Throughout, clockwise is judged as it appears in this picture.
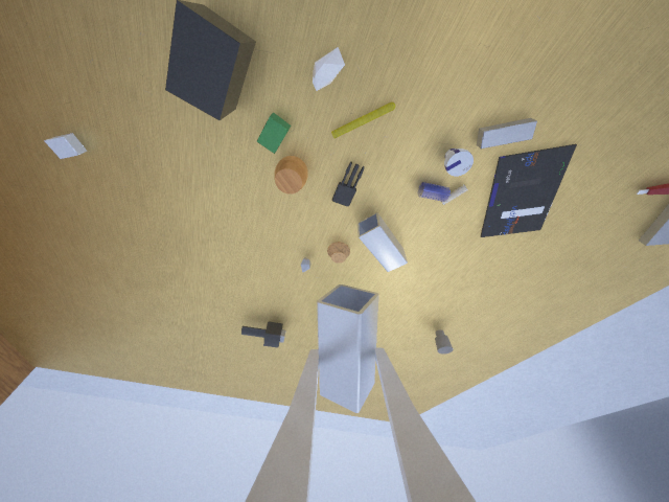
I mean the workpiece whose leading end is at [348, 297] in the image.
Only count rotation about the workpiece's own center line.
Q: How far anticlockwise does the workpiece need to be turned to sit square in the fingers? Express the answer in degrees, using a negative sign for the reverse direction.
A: 30

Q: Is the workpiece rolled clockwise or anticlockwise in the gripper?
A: Clockwise
